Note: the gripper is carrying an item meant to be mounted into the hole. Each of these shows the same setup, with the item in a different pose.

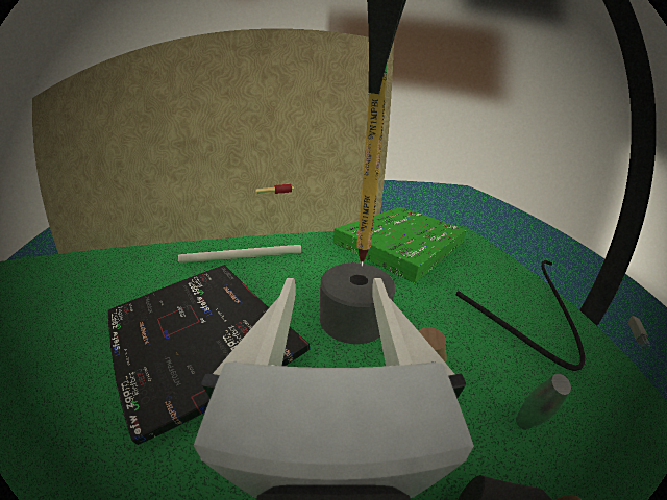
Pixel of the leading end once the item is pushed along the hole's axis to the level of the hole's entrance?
(359, 280)

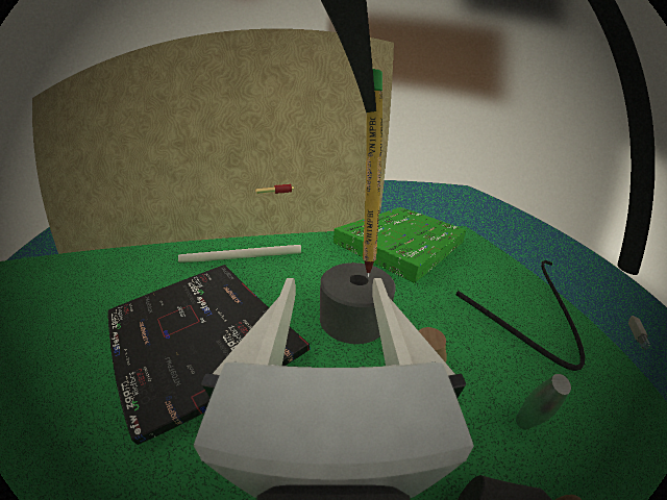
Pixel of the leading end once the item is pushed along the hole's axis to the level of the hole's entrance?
(367, 278)

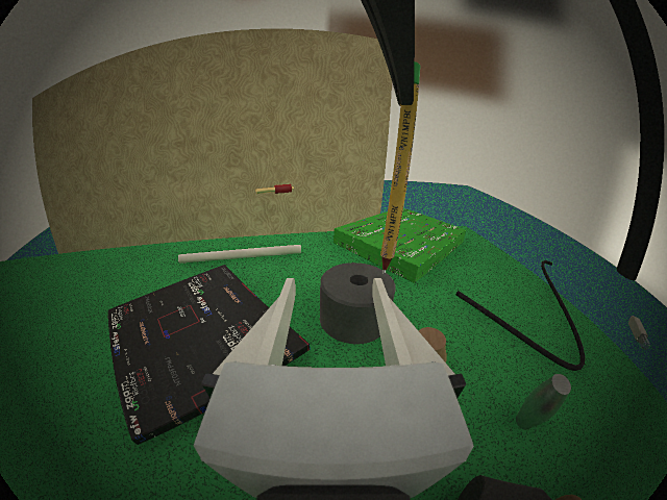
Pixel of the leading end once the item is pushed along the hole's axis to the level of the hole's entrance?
(382, 282)

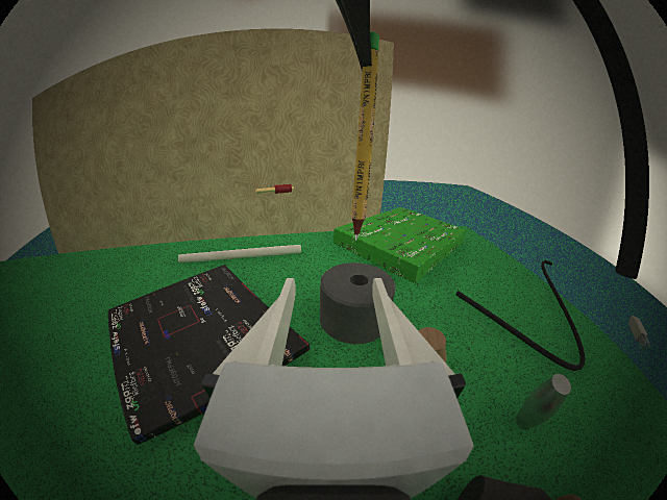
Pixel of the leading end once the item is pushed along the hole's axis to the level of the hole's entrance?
(352, 279)

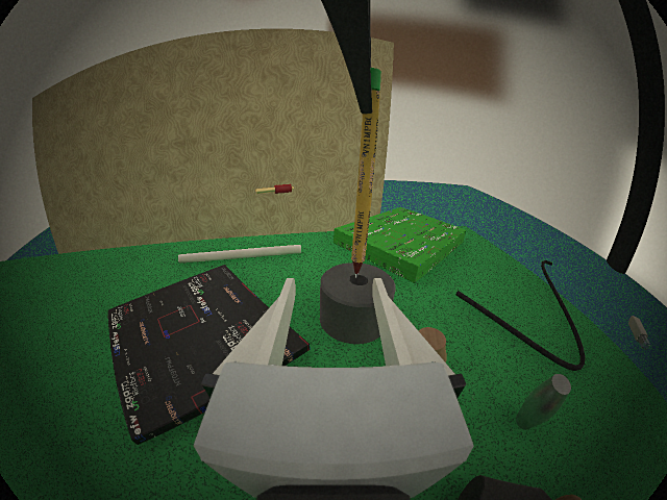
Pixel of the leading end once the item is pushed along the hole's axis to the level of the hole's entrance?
(356, 278)

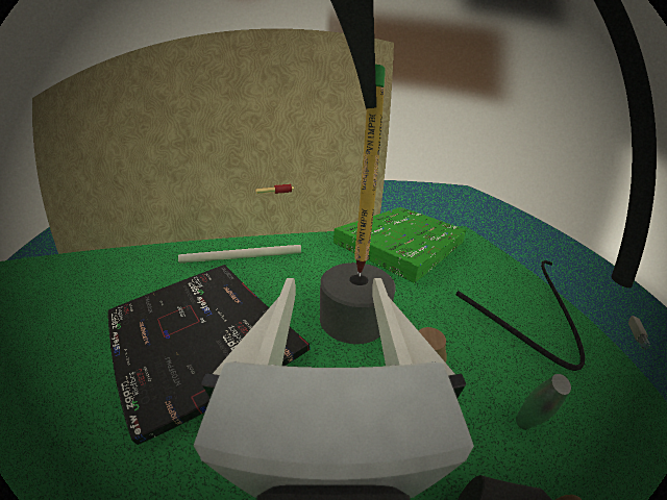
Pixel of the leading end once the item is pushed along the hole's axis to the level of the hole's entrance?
(358, 279)

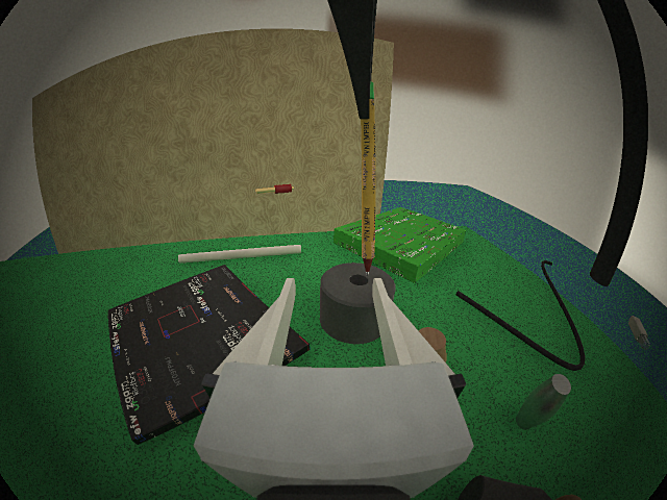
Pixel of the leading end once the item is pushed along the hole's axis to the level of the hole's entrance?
(367, 276)

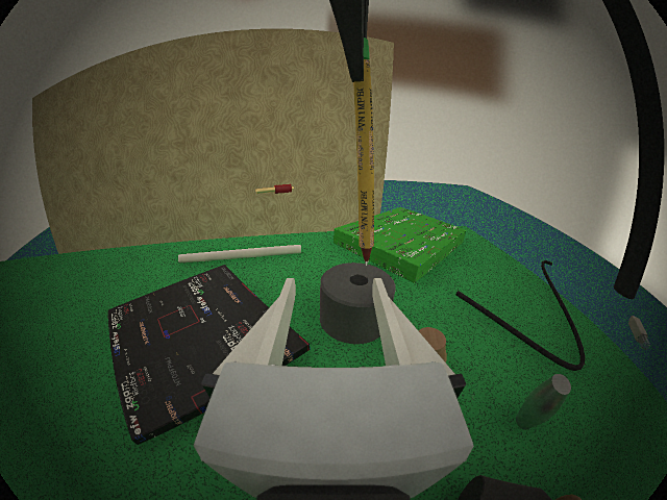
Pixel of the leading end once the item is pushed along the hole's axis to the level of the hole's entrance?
(363, 286)
